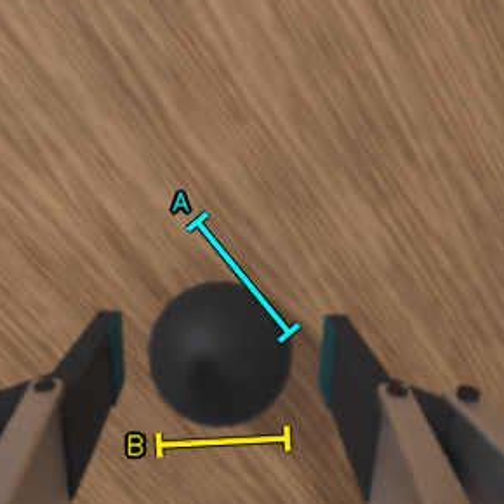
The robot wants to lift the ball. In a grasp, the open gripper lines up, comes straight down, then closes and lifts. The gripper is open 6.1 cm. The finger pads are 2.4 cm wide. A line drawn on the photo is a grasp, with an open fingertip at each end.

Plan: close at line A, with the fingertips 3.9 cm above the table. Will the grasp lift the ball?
No
